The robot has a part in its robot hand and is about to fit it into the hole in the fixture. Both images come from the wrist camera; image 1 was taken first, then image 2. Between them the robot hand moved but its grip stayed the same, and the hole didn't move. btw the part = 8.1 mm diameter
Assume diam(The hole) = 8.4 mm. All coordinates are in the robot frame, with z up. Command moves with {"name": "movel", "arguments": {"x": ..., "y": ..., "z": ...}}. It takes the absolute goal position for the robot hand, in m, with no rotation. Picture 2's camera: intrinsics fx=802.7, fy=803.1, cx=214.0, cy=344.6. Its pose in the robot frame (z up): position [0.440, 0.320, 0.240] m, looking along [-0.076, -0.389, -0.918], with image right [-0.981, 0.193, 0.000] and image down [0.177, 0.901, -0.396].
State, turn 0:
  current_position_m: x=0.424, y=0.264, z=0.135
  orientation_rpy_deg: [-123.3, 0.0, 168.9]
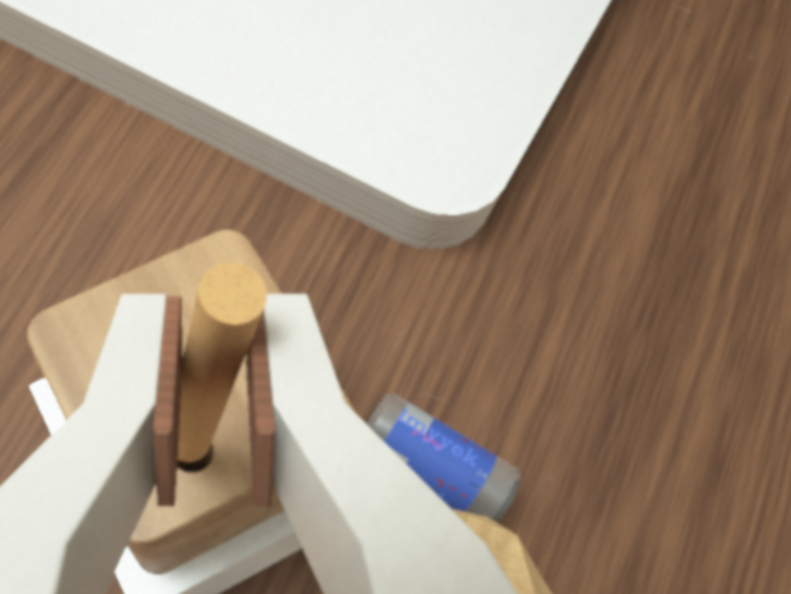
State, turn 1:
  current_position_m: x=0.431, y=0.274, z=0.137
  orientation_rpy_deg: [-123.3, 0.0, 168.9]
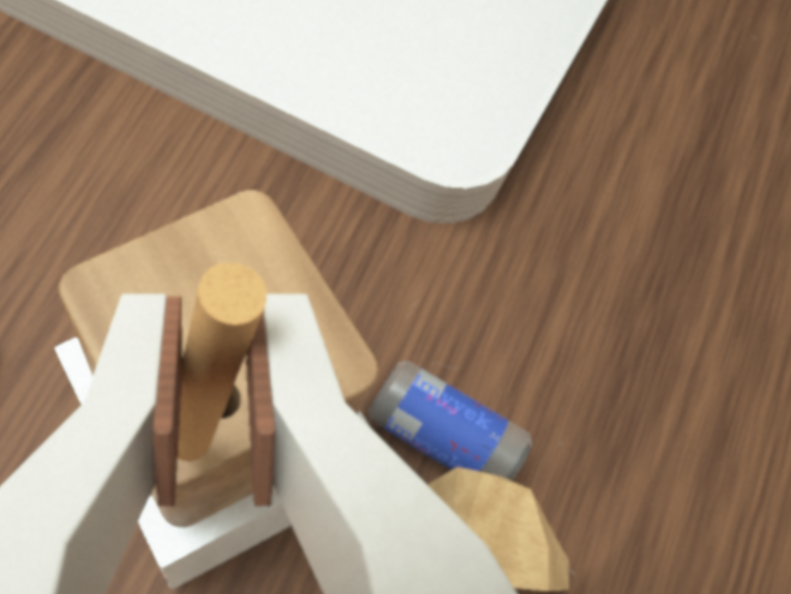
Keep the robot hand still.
{"name": "movel", "arguments": {"x": 0.431, "y": 0.274, "z": 0.137}}
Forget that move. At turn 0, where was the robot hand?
x=0.424, y=0.264, z=0.135
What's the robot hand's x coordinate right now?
0.431 m
